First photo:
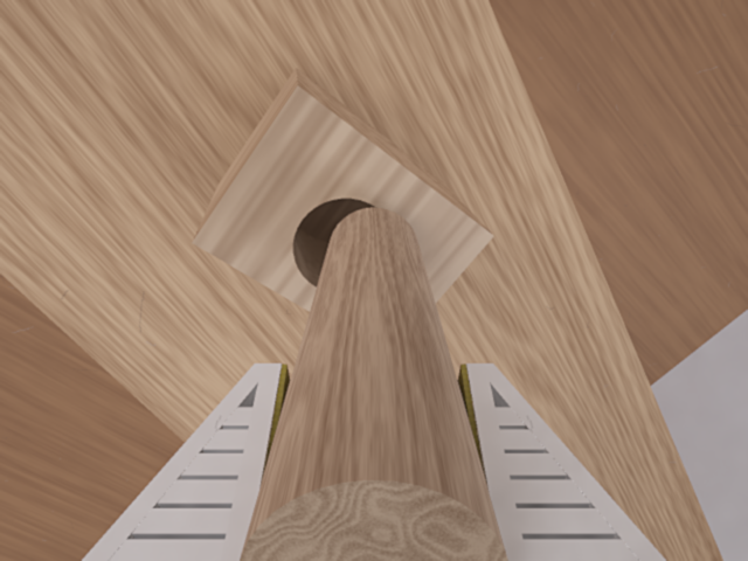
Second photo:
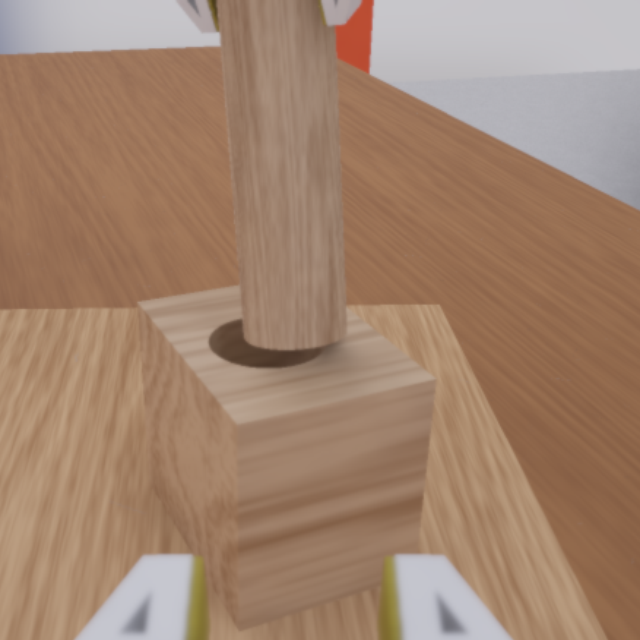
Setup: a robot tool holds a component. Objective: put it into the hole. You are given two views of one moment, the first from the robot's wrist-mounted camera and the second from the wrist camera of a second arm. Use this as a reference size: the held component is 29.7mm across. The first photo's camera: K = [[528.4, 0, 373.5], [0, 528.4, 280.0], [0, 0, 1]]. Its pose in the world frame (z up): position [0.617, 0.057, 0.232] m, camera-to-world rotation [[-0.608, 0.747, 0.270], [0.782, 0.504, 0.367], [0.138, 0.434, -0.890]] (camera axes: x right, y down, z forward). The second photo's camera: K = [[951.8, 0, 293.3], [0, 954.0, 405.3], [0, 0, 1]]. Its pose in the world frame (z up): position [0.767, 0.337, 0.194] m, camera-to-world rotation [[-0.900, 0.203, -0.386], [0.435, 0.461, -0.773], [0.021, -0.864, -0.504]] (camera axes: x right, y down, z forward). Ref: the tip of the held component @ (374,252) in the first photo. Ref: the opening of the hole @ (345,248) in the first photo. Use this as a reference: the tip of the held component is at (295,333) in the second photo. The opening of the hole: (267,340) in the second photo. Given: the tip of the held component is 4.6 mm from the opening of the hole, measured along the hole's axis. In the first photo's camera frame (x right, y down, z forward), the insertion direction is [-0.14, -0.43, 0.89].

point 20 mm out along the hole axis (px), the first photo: (351,273)
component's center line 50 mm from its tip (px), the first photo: (374,314)
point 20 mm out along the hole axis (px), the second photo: (268,277)
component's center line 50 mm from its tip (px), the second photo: (284,154)
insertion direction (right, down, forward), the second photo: [-0.02, 0.86, 0.50]
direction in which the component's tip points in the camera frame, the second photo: [0.06, 0.93, 0.37]
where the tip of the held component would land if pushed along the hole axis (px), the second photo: (295,347)
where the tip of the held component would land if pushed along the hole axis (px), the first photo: (372,246)
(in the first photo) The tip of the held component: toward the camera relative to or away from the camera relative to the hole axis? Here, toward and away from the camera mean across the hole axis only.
away
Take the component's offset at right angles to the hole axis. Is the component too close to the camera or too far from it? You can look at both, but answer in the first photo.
Too far
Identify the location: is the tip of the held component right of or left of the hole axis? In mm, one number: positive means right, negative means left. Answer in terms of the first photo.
9
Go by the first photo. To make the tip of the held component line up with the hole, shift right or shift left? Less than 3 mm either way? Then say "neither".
left
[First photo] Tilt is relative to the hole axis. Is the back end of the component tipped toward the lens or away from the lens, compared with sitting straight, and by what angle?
Toward the lens, 7.6°
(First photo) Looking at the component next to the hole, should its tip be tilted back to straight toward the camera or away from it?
Its tip should be tilted back toward the camera.
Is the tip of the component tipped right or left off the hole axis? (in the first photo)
right
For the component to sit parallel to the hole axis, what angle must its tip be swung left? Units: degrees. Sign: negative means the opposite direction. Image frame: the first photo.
6.2
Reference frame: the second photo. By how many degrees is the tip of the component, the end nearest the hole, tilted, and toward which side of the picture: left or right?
4.5° to the right
